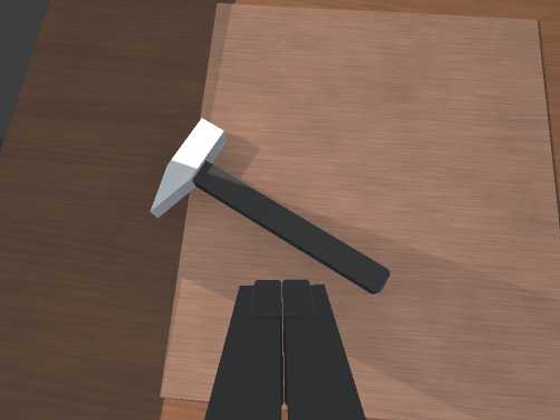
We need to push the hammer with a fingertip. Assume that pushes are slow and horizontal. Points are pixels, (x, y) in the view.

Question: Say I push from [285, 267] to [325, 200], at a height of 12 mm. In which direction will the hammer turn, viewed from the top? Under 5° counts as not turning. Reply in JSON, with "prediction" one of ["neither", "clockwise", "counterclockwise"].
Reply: {"prediction": "counterclockwise"}
